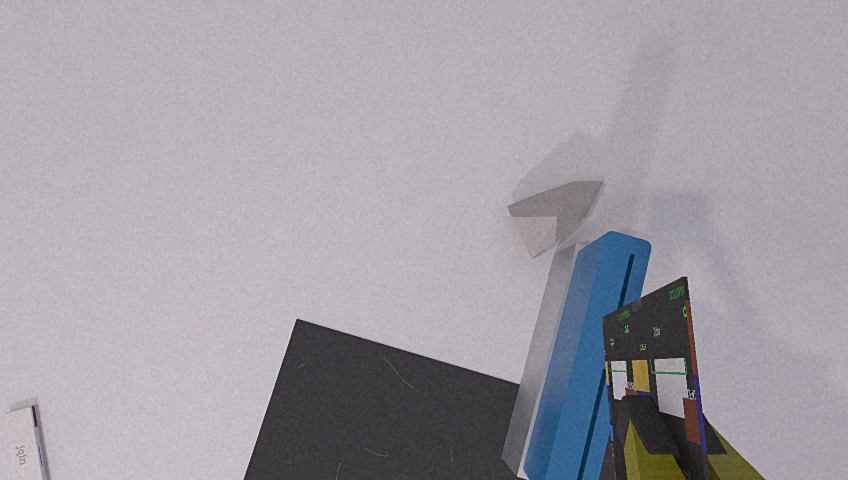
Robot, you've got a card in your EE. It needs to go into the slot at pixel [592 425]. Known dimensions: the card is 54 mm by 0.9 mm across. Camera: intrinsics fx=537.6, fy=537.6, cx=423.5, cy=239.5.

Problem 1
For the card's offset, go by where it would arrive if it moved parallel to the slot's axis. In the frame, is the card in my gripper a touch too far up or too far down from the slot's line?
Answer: up
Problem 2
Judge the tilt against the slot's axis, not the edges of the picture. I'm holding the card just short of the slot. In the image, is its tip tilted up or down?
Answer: Down
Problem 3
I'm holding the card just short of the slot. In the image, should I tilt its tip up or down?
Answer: Up
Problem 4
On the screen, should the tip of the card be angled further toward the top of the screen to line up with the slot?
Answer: Yes
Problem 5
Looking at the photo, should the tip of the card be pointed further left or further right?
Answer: It should be pointed further left.
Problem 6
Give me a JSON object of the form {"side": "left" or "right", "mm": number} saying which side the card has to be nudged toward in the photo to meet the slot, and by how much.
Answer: {"side": "right", "mm": 17}
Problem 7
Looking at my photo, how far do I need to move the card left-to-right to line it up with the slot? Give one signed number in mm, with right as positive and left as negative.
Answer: +17 mm
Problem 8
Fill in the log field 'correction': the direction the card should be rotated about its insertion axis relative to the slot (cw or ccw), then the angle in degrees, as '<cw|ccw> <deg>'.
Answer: cw 17.0
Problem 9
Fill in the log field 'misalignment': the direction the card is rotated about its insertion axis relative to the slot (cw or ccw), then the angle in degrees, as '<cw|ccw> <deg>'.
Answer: ccw 17.0
